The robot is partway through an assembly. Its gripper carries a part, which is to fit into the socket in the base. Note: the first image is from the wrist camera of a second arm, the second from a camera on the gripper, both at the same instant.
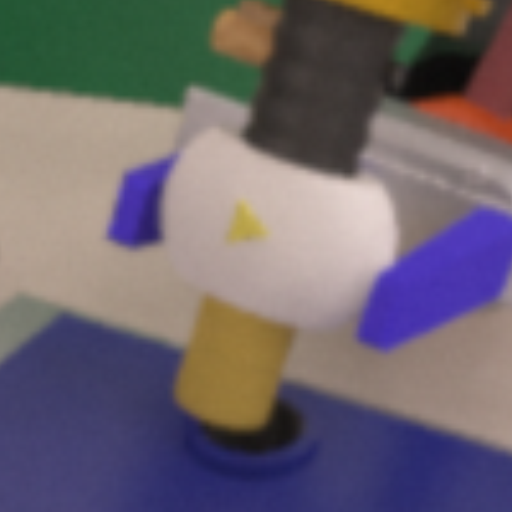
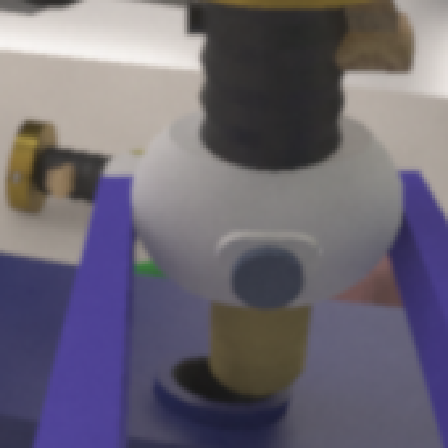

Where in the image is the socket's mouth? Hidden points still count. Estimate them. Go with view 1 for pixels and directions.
[252, 422]
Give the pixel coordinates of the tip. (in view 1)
[219, 406]
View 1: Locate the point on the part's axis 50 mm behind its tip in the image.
[302, 146]
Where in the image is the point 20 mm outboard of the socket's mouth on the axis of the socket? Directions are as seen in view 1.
[256, 329]
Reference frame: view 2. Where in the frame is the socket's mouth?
[224, 379]
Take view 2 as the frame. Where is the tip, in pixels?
[257, 362]
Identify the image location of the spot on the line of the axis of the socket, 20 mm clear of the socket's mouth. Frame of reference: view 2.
[242, 277]
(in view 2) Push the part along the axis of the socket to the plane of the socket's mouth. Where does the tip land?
[254, 377]
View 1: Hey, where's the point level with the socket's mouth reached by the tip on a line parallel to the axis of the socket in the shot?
[219, 420]
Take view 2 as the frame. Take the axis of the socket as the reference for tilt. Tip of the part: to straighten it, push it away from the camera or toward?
Toward
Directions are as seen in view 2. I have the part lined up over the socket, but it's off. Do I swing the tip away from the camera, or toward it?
Toward the camera.
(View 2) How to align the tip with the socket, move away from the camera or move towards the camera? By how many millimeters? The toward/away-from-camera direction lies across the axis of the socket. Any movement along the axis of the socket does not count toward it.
towards, 2.9 mm
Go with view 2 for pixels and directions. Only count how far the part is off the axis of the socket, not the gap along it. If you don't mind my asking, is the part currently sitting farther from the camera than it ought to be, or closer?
farther
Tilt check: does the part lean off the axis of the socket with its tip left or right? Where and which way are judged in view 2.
right
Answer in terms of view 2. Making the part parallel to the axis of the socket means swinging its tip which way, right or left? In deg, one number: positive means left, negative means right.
5
